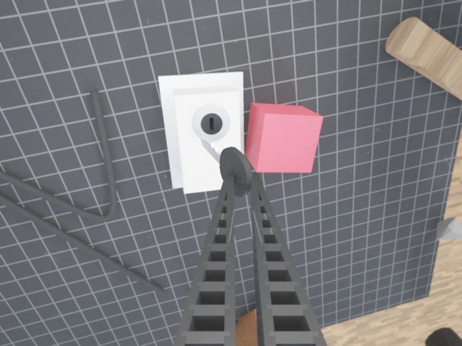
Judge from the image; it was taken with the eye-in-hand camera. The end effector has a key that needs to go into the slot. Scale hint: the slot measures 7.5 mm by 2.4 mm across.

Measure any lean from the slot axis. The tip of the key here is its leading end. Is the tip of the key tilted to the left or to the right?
The tip is tilted to the left.
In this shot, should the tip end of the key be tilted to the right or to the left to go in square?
It should be tilted to the right.
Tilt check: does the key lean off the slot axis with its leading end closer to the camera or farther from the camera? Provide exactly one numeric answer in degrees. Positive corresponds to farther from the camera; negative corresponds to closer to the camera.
-23
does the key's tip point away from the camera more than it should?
no
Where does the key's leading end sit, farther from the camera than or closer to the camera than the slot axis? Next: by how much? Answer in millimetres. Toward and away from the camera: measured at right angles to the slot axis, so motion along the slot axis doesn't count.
2.8 mm farther
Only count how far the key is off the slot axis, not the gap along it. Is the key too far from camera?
Yes
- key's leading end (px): (202, 138)
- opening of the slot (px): (211, 124)
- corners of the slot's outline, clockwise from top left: (209, 118), (213, 117), (214, 130), (210, 130)
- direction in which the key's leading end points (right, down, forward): [-0.54, -0.57, 0.62]
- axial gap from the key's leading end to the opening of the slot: 9.0 mm
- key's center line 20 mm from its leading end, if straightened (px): (206, 149)
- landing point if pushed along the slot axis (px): (200, 133)
